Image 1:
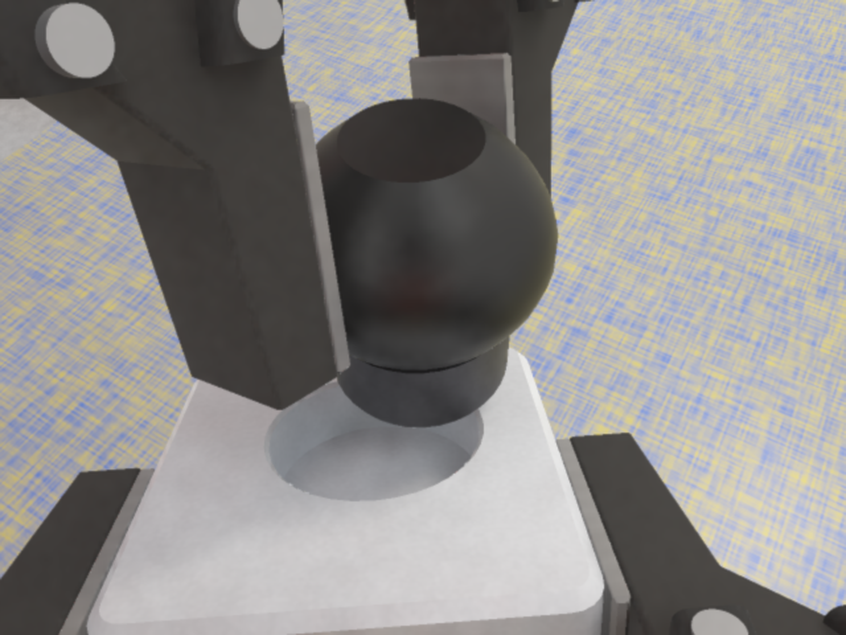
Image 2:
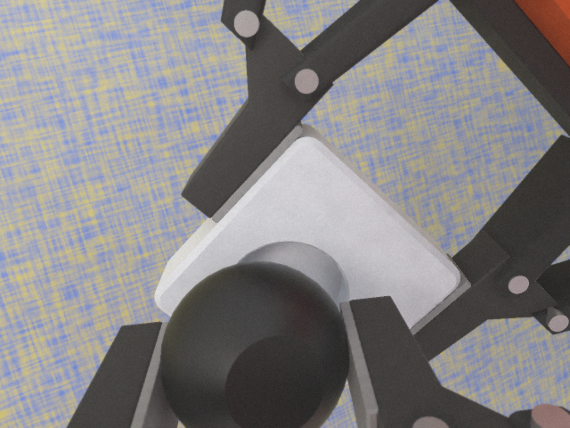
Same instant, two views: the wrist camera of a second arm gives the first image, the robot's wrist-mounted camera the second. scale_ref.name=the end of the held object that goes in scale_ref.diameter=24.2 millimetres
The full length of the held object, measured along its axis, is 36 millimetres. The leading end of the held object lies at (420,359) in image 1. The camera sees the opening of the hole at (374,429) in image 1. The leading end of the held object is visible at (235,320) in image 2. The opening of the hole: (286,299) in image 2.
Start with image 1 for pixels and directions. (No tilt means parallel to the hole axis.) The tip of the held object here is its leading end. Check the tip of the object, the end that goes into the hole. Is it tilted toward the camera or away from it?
Away from it
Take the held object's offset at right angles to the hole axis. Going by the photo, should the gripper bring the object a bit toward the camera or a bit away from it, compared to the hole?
A bit toward the camera, 9 mm.
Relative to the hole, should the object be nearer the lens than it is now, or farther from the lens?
Nearer
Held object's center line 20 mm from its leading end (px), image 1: (416,253)
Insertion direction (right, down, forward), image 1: [0.06, 0.90, 0.44]
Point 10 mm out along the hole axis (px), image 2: (288,323)
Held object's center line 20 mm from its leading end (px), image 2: (254,350)
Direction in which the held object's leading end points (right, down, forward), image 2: [-0.27, -0.07, 0.96]
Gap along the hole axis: 5 mm
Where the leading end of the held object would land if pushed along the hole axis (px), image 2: (236,309)
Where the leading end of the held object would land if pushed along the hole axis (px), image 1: (422,387)
